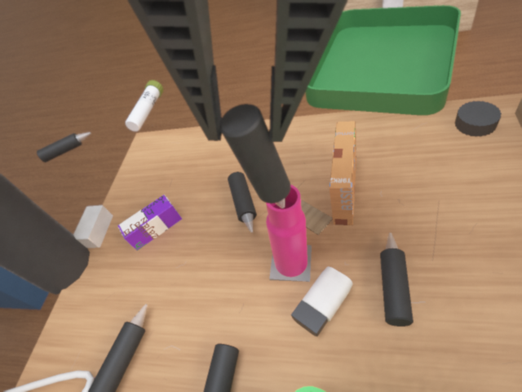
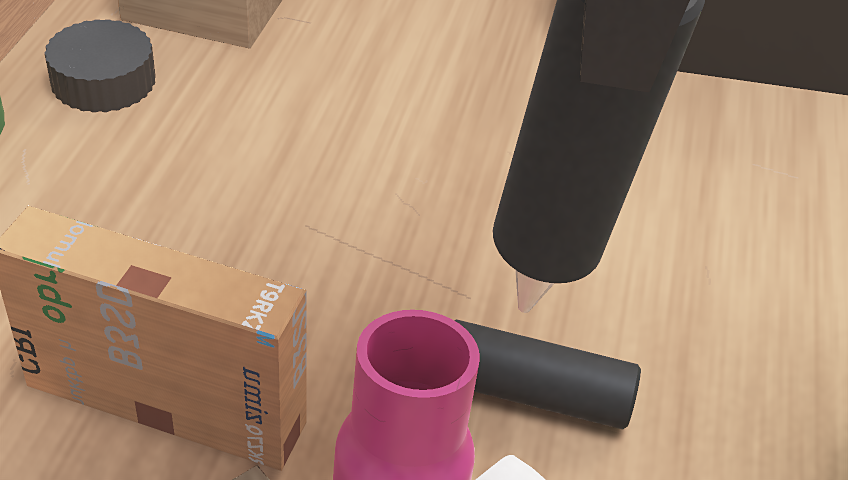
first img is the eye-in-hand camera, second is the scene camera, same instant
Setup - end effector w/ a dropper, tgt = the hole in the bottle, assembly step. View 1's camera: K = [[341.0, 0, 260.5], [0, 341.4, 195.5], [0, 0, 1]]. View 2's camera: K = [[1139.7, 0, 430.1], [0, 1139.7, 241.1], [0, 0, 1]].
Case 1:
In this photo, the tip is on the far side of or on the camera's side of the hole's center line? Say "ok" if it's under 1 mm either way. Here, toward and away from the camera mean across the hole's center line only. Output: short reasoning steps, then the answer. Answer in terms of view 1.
View 1: tip at [282, 206], hole at [282, 197]
View 2: tip at [524, 307], hole at [418, 351]
Let g be the gap along the axis, d the offset away from view 1's camera, and s the offset to the right in view 1
s ≈ -0.8 mm
In view 1 it looks -5.4 mm out along the axis: 0.6 g + 0.8 d = -5.4
In view 2 it looks 17.5 mm across the axis (right is positive): -1.0 d - 0.04 s = 17.5
Solving: g = 14.3 mm, d = -17.5 mm
Answer: camera's side

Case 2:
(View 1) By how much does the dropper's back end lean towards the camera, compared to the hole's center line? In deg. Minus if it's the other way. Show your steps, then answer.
Tip at [282, 206]
50 mm back along its center line: [255, 151]
If it were straight, that would be at [274, 143]
The difference has a component of 3.9 px towards the camera
At about 1.54 px/mm, that's 3.9 / 1.54 = 2.5 mm
Its back end leans asin(2.5 / 50) = 3° that way, so its tip points away from the camera
Answer: 3

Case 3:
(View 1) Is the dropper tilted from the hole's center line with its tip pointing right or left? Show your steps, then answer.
Tip at [282, 206]
50 mm back along its center line: [255, 151]
If it were straight, that would be at [274, 143]
The difference has a component of 19.4 px left
At about 2.18 px/mm, that's 19.4 / 2.18 = 8.9 mm
Its back end leans asin(8.9 / 50) = 10° that way, so its tip points right
Answer: right
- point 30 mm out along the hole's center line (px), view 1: [278, 165]
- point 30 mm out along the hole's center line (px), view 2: [435, 224]
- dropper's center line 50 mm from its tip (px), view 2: [595, 99]
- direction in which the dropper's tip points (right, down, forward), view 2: [-0.14, 0.64, 0.76]
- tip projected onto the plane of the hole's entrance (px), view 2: [512, 364]
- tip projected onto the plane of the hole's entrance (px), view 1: [284, 220]

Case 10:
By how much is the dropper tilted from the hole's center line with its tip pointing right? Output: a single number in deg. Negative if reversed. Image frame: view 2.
-4

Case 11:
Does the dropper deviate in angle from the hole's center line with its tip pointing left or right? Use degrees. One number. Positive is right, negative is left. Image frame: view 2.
-4
